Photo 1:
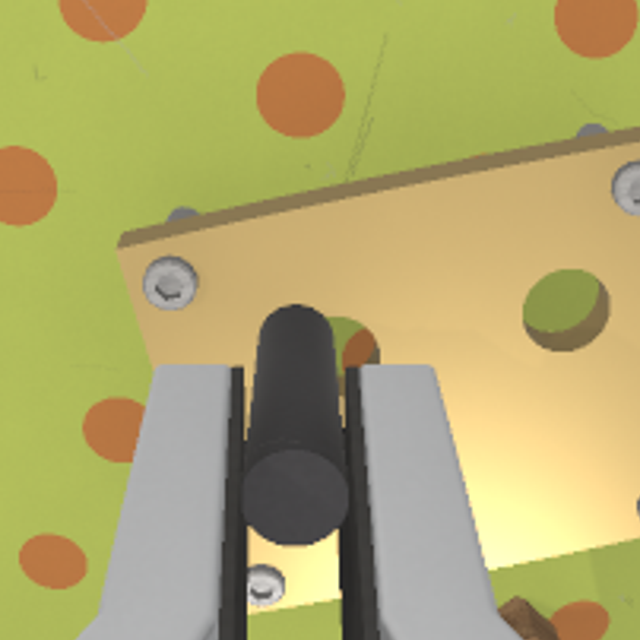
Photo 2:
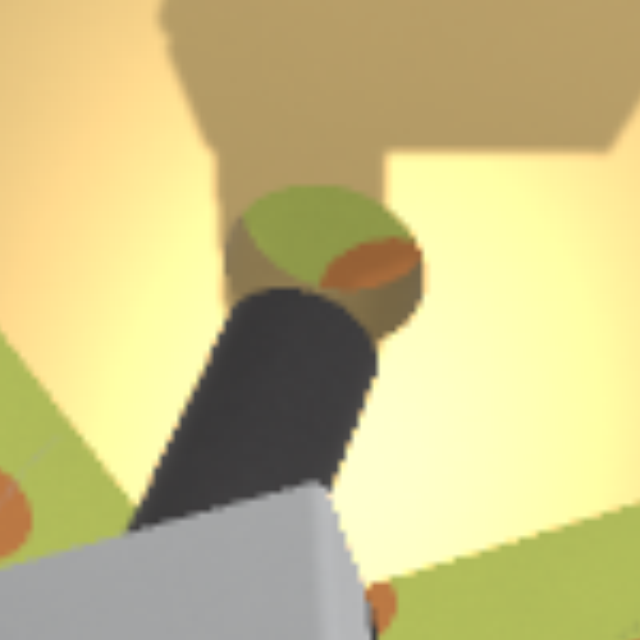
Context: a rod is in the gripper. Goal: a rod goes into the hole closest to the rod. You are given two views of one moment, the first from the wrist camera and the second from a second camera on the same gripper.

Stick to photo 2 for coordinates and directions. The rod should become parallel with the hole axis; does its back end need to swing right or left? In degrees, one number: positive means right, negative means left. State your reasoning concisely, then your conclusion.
Leading end at (300, 350)
10 mm back along its center line: (250, 467)
If it were straight, that would be at (272, 462)
The difference has a component of 20.8 px left
At about 18.26 px/mm, that's 20.8 / 18.26 = 1.1 mm
Its back end leans asin(1.1 / 10) = 6° that way, so its leading end points right
Answer: 6
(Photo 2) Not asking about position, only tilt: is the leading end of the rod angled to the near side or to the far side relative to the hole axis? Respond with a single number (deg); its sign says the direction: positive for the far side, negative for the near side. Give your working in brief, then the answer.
Leading end at (300, 350)
10 mm back along its center line: (250, 467)
If it were straight, that would be at (272, 462)
The difference has a component of 10.7 px to the far side
At about 13.51 px/mm, that's 10.7 / 13.51 = 0.8 mm
Its back end leans asin(0.8 / 10) = 5° that way, so its leading end points to the near side
Answer: -5
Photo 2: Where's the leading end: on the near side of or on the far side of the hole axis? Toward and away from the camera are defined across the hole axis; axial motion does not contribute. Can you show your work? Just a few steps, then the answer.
Photo 2: leading end at (300, 350), hole at (324, 269)
Photo 1: leading end at (296, 340), hole at (334, 358)
Let g be the gap along the axis, d the offset away from photo 2's camera, and s the offset to the right in photo 2
s ≈ -0.2 mm
In photo 2 it looks 4.9 mm out along the axis: 0.6 g + 0.8 d = 4.9
In photo 1 it looks -2.6 mm out along the axis: 0.46 g - 0.5 d + 0.74 s = -2.6
Solving: g = 0.7 mm, d = 5.6 mm
Answer: Far side
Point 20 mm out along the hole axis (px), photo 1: (342, 441)
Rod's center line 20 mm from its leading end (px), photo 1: (295, 399)
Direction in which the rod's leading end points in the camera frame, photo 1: [0.02, -0.35, 0.94]
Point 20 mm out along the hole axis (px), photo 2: (267, 503)
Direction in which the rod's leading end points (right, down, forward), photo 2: [0.32, -0.71, 0.62]
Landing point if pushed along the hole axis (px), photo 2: (302, 342)
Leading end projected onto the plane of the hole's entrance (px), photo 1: (296, 337)
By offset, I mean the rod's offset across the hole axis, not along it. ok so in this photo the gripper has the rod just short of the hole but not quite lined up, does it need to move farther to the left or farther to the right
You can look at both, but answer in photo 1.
farther to the right
